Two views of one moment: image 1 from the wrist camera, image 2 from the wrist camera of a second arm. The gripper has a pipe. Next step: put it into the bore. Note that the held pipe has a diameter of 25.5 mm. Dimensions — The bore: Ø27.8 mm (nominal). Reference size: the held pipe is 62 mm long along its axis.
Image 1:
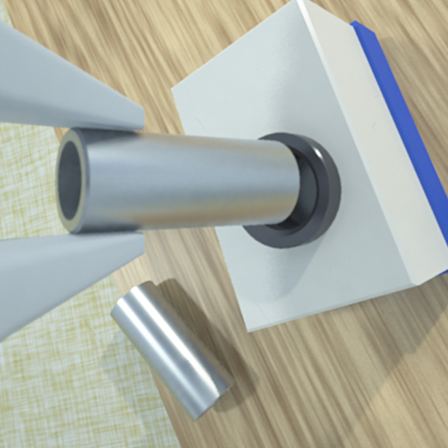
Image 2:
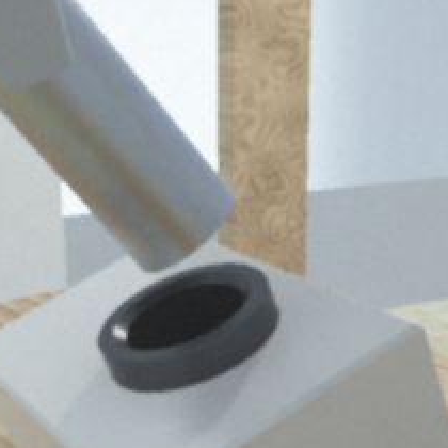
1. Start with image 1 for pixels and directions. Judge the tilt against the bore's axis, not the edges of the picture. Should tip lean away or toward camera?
away
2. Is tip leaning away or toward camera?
toward
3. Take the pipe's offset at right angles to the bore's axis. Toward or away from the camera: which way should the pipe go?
Away from the camera
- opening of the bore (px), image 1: (277, 190)
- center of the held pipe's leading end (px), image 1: (271, 182)
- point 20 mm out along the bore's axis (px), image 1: (243, 191)
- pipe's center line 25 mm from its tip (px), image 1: (202, 181)
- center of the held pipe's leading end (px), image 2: (187, 230)
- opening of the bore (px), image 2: (181, 309)
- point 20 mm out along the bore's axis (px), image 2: (148, 229)
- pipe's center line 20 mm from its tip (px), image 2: (127, 161)
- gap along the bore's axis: 0.0154 m
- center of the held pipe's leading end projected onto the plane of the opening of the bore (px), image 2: (210, 292)
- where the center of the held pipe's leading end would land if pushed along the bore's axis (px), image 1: (295, 182)
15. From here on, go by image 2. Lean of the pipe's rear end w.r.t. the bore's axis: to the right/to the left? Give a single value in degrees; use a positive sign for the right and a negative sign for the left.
-18
